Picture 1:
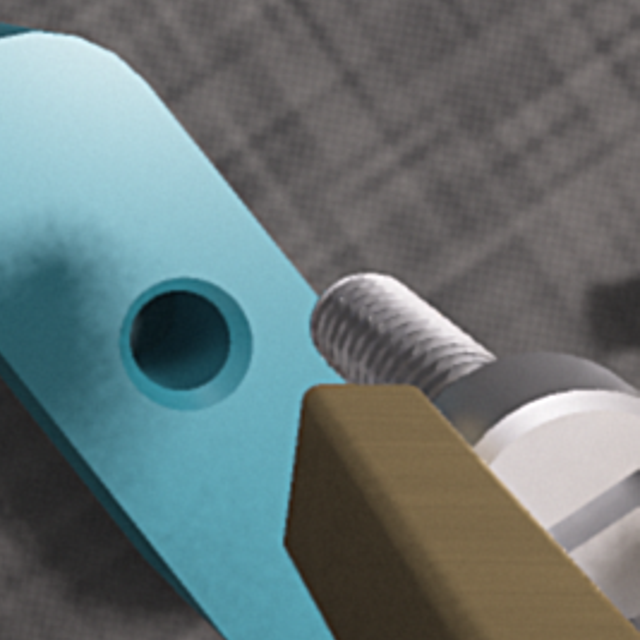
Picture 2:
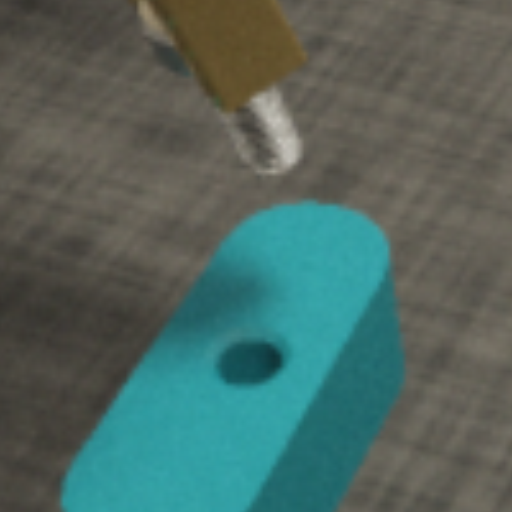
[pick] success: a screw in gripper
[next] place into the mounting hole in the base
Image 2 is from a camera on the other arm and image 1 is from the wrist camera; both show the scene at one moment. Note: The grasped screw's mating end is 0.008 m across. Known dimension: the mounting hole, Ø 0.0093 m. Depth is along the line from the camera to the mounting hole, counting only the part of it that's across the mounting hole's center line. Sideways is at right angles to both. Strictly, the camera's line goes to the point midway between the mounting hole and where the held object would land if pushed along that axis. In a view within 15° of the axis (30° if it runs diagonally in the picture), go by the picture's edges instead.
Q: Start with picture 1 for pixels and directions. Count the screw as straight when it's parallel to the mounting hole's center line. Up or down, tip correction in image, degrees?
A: Down 10°
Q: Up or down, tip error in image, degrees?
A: Up 10°
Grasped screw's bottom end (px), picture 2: (272, 155)
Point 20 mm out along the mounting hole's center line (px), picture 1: (280, 403)
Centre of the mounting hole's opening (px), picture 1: (185, 344)
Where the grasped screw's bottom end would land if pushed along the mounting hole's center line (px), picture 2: (307, 332)
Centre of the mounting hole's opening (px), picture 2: (247, 356)
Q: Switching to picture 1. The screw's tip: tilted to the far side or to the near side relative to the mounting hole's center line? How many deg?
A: Near side, 6°
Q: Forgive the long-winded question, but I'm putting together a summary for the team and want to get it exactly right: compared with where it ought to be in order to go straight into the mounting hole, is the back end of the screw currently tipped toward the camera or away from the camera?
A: Away
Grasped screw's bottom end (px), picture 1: (361, 321)
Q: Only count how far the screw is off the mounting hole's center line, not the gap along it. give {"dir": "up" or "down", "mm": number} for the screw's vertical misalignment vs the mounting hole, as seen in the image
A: {"dir": "up", "mm": 8.4}
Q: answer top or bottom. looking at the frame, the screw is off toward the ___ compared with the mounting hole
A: top
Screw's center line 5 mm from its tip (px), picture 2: (260, 128)
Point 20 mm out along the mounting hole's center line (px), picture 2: (222, 251)
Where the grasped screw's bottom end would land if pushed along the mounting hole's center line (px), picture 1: (191, 242)
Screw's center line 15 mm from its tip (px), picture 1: (472, 418)
